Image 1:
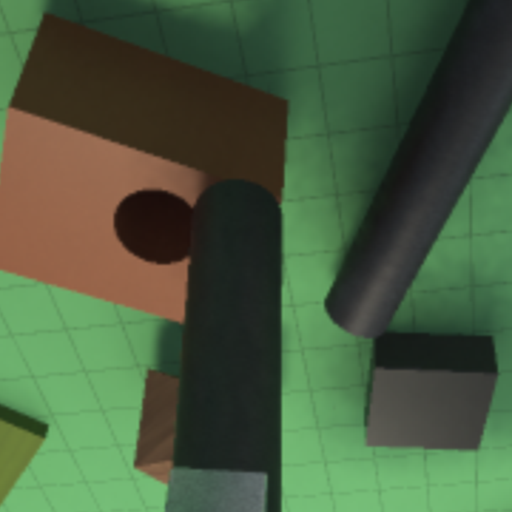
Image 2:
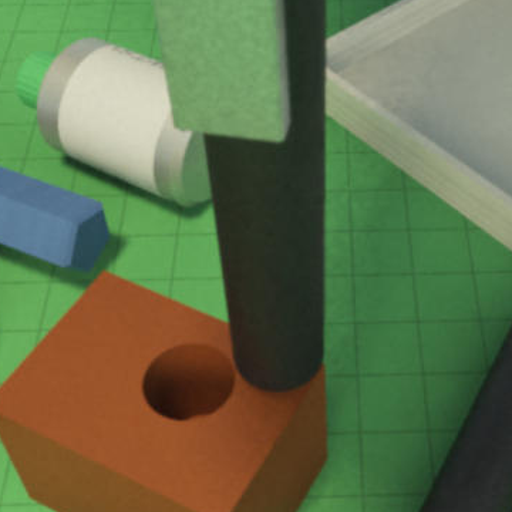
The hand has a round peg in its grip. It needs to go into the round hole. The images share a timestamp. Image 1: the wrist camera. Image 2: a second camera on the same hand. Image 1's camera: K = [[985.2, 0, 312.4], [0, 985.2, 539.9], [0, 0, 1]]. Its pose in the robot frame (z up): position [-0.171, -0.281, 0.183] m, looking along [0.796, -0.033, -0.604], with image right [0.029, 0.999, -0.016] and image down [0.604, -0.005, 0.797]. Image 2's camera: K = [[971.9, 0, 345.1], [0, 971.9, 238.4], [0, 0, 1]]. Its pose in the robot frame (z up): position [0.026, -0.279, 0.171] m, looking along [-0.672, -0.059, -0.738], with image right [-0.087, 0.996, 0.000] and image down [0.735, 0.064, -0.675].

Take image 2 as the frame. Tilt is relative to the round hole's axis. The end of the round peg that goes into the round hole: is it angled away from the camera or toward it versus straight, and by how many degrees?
Away from the camera, 4°
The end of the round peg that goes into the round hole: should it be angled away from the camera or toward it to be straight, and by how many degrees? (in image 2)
Toward the camera, 4°
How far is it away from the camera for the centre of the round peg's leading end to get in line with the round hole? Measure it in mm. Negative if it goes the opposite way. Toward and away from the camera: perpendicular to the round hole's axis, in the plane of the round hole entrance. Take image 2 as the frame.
-0.2
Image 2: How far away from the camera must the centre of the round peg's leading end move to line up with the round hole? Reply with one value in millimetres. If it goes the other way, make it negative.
-0.2
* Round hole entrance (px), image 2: (189, 380)
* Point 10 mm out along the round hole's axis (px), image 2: (181, 346)
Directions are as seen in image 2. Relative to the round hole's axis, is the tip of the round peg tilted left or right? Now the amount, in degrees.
0°
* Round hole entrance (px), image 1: (158, 227)
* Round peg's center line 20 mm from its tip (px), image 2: (274, 283)
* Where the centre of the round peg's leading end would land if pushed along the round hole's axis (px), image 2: (279, 365)
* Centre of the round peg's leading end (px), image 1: (237, 217)
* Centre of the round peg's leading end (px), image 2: (278, 351)
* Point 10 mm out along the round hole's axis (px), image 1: (151, 262)
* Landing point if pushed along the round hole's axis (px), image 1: (239, 204)
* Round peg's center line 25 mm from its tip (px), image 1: (233, 321)
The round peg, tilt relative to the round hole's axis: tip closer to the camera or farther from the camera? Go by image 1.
Closer
